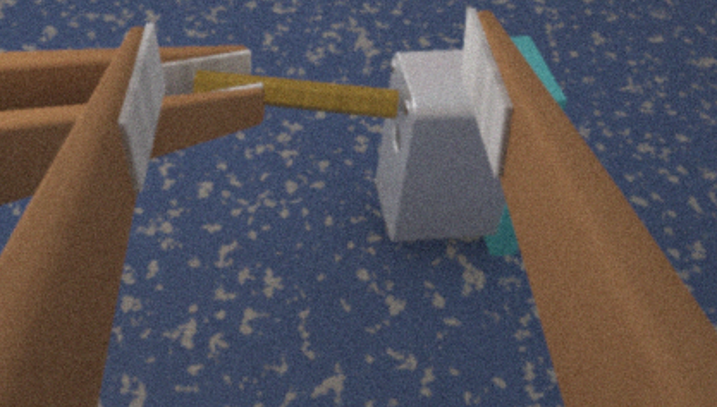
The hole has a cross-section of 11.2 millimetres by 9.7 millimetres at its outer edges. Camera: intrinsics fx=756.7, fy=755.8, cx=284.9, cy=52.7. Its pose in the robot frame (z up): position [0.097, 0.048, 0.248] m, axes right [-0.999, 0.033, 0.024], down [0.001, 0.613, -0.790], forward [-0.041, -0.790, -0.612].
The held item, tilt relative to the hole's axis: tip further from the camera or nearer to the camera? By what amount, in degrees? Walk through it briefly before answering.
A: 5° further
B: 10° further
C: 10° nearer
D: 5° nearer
If it were straight, the held item would be seen about 77° from end-on
It's seen about 87° from end-on
Its back end leans 87 - 77 = 10° further from the camera, so its tip points nearer to the camera
Final answer: C
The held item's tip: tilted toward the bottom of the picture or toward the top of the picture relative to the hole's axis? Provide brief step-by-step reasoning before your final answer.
Tip at (397, 104)
50 mm back along its center line: (259, 90)
If it were straight, that would be at (257, 110)
The difference has a component of 21.2 px toward the top of the picture
At about 2.8 px/mm, that's 21.2 / 2.8 = 7.6 mm
Its back end leans asin(7.6 / 50) = 9° that way, so its tip points toward the bottom of the picture
Final answer: Down
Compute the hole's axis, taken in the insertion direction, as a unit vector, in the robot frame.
[-1.00, -0.06, 0.00]
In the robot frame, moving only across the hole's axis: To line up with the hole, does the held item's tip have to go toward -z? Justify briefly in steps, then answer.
Move toward the bottom of the picture ≈ 11.7 mm, along [-0.04, 0.69, -0.73]
Move further from the camera ≈ 9.8 mm, along [0.04, -0.72, -0.69]
z: 11.7 × -0.73 + 9.8 × -0.69 = -15.3 mm
Final answer: Yes
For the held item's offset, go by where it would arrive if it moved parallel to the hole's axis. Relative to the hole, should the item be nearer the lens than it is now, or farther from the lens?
Farther
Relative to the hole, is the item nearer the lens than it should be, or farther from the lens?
Nearer
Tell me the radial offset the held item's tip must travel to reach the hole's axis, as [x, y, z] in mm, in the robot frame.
[-0.1, 1.0, -15.2]
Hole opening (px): (396, 137)
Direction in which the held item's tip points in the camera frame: [0.99, 0.10, -0.10]
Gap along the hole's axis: 1.4 mm
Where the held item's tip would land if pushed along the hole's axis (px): (401, 104)
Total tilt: 13°
